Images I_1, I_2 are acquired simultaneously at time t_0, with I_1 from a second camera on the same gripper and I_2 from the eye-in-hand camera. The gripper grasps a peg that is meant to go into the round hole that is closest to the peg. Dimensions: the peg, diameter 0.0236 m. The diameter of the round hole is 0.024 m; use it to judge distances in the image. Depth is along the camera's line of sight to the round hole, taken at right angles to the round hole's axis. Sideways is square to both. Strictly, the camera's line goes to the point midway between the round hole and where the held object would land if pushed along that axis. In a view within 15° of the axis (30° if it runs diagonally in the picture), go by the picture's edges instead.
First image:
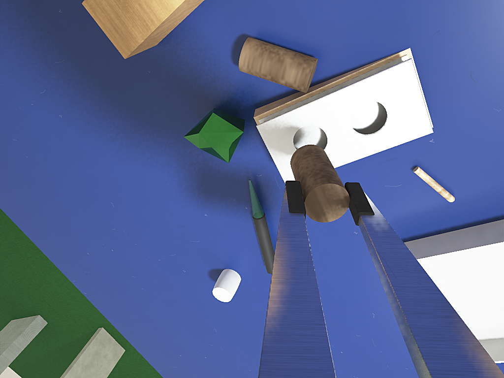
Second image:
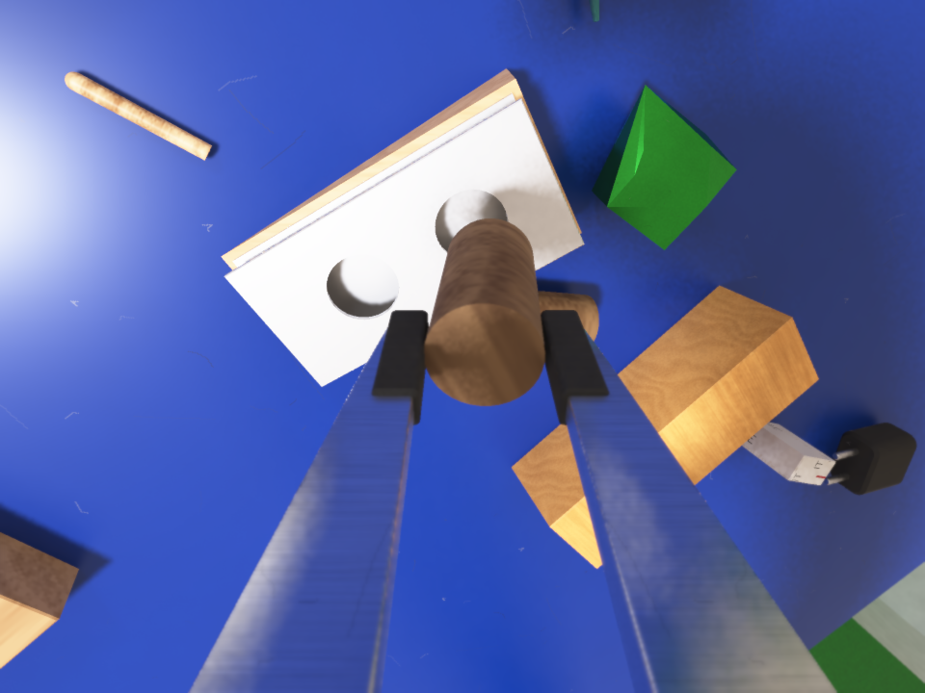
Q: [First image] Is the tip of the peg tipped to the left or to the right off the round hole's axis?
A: Left

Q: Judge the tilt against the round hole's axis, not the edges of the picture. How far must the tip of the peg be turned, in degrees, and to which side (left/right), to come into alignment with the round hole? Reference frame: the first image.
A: 11.6 degrees, right

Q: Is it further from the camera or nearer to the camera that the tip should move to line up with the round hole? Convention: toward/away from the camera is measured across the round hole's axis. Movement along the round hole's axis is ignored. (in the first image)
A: Nearer

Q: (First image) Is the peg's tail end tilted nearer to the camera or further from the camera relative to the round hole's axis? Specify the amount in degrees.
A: 0.9 deg further

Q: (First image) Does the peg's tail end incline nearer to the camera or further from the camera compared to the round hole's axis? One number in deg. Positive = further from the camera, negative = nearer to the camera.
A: 0.9
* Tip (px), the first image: [308, 161]
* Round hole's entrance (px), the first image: [310, 141]
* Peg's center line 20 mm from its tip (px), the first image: [315, 176]
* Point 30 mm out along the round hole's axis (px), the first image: [309, 159]
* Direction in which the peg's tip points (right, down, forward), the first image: [-0.05, -0.50, 0.87]
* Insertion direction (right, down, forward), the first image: [0.15, -0.49, 0.86]
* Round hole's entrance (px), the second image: [471, 226]
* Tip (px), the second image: [490, 260]
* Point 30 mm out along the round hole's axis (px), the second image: [488, 262]
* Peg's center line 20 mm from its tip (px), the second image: [488, 292]
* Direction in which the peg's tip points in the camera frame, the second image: [0.07, -0.52, 0.85]
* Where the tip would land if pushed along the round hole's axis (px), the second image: [472, 223]
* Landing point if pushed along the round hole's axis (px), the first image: [309, 142]
